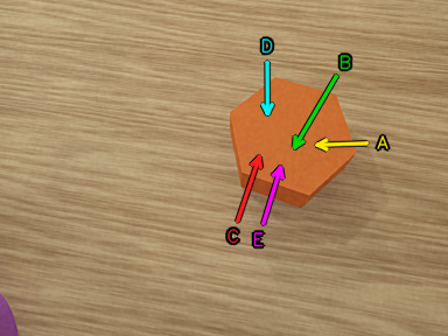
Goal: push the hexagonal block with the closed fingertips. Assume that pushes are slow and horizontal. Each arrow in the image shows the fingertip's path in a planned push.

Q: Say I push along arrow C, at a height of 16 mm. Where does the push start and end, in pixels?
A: From (237, 220) to (259, 157)

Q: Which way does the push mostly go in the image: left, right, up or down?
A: up

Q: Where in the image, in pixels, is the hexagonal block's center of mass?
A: (288, 141)

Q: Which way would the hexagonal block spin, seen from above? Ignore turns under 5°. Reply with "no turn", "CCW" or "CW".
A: CW
